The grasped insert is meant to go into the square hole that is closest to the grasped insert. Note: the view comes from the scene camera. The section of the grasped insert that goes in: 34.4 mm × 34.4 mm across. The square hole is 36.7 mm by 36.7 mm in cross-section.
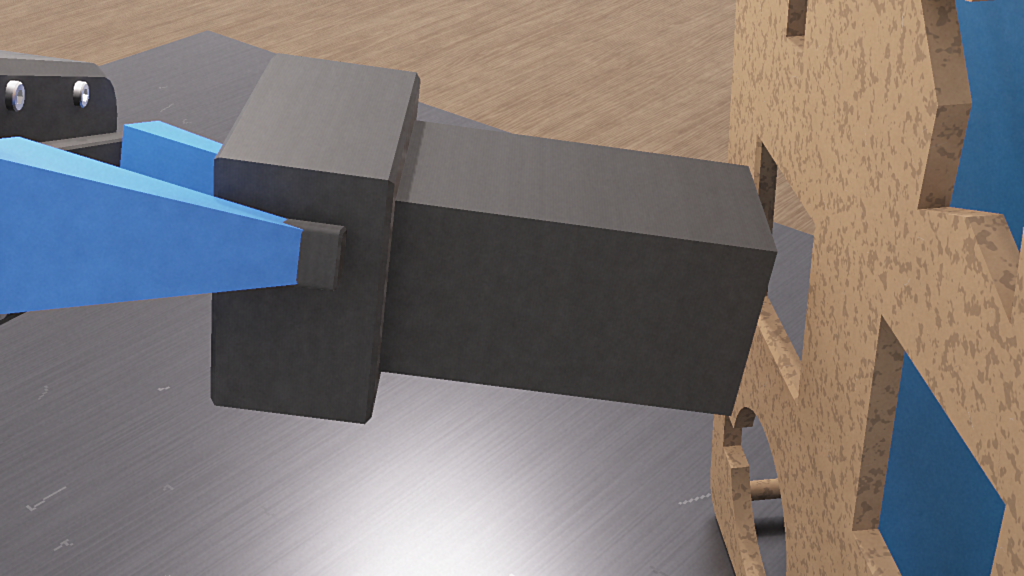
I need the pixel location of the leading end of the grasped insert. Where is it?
(740, 287)
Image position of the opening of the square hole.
(776, 265)
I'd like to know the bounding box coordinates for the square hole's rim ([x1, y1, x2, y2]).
[746, 139, 813, 399]
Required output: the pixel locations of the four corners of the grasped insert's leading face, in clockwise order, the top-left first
(748, 165), (777, 251), (731, 416), (709, 316)
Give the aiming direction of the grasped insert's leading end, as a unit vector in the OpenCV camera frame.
[0.99, 0.13, 0.05]
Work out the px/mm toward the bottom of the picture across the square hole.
5.2
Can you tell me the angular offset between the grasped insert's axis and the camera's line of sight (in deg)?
77°
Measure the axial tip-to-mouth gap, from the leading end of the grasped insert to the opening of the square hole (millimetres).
8.8 mm
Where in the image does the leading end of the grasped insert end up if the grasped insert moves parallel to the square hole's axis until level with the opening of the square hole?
(786, 283)
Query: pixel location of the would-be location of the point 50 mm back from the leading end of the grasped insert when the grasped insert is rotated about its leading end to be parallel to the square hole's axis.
(473, 309)
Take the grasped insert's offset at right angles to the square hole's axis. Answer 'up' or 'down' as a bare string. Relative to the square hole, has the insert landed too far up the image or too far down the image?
down
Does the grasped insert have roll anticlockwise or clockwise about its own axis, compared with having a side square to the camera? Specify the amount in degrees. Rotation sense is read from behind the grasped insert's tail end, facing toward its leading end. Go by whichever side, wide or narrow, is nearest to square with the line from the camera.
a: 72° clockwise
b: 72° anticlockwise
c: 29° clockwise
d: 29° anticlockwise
c
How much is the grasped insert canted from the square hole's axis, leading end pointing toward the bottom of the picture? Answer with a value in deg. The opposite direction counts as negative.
12
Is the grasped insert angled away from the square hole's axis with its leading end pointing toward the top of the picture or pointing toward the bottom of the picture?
down
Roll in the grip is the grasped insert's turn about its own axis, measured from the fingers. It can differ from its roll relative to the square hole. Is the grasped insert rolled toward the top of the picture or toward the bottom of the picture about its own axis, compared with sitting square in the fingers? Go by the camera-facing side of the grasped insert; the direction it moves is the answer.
down
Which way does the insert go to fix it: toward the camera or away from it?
Away from the camera, 6.0 mm.
